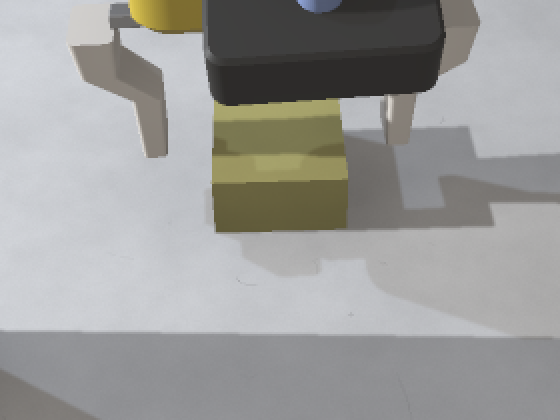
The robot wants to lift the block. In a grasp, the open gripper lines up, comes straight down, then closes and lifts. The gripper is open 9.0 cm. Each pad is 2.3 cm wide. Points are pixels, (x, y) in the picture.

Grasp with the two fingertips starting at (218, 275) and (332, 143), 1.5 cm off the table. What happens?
A finger hits the block on the way in.
